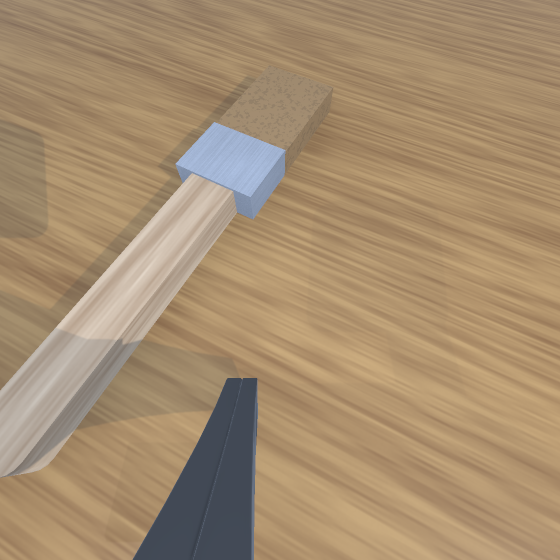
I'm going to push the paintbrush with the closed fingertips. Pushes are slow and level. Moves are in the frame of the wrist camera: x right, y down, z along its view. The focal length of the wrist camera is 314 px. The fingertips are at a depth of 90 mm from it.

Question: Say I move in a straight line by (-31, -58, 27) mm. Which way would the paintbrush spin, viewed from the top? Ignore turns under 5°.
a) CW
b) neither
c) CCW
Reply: a

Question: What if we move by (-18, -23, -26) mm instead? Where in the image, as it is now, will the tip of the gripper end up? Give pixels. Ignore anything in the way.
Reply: (138, 326)

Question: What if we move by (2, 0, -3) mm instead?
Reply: (248, 399)
